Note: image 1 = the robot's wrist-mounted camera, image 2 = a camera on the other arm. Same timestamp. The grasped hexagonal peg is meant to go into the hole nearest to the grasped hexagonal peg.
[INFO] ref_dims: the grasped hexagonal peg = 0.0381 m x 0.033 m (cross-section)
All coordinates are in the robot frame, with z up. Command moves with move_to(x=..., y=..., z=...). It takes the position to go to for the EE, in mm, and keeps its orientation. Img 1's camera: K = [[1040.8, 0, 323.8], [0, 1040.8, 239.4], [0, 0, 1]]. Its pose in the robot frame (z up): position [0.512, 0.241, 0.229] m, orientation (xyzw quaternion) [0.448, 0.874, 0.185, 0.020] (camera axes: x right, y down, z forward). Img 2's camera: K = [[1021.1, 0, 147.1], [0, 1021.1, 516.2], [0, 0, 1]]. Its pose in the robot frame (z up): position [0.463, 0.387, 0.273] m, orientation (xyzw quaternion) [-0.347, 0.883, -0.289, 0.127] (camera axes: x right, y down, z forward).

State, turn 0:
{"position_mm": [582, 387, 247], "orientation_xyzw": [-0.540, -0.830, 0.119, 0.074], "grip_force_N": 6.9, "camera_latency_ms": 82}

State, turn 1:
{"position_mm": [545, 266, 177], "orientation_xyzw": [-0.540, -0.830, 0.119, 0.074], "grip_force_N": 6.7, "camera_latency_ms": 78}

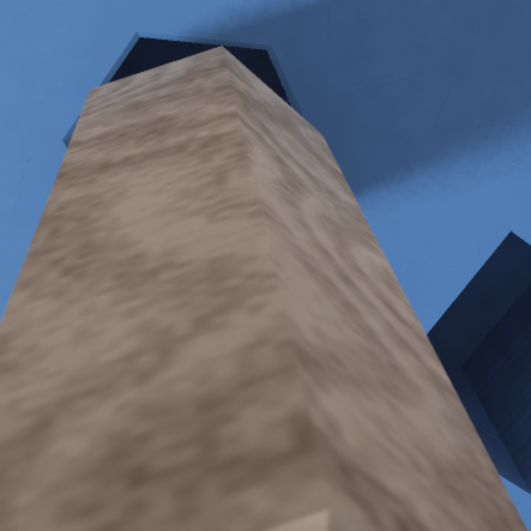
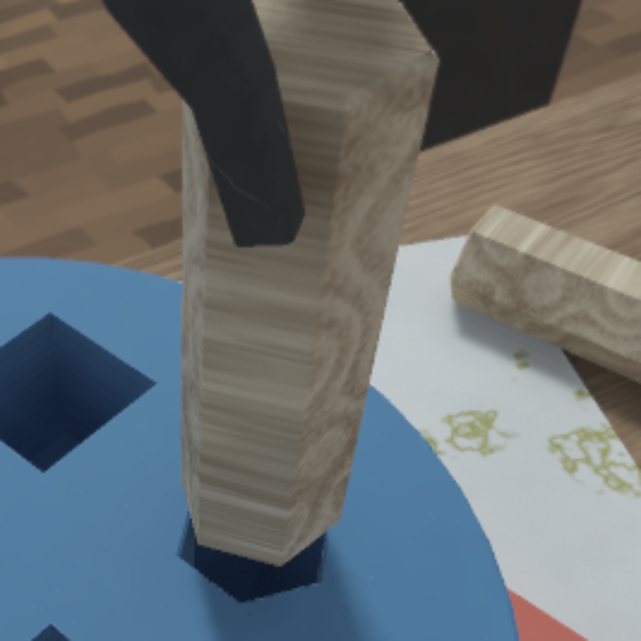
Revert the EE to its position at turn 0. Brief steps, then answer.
Now at [545, 266, 177]
Move by [37, 121, 70]
x: 545 + 37 = 582
y: 266 + 121 = 387
z: 177 + 70 = 247
Answer: move_to(x=582, y=387, z=247)

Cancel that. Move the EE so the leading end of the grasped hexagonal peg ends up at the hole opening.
move_to(x=545, y=266, z=164)

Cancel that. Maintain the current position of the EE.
move_to(x=545, y=266, z=177)
